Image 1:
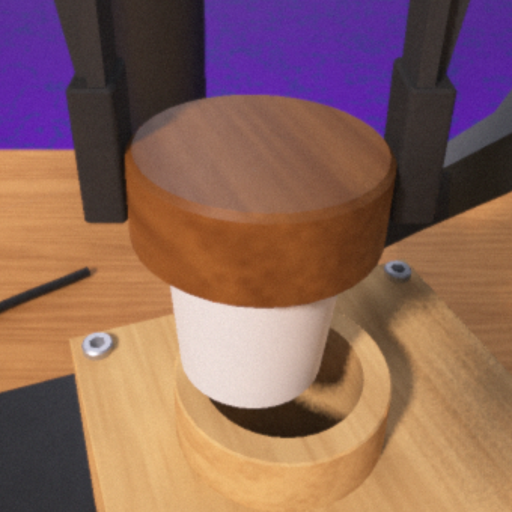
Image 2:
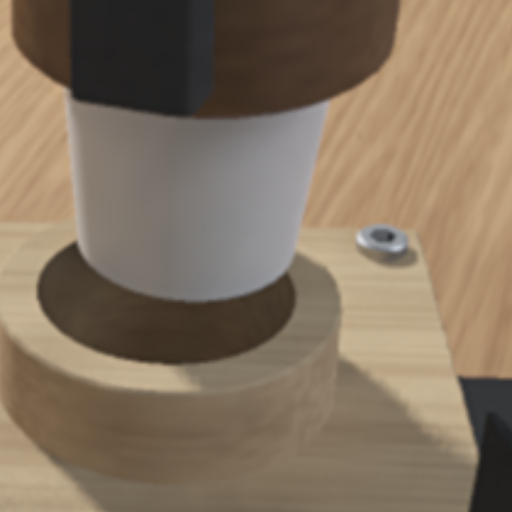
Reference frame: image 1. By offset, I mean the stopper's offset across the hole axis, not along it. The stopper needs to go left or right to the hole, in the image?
Right

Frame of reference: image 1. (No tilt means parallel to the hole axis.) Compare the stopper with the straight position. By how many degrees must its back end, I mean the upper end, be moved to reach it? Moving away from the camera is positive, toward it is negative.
-2°
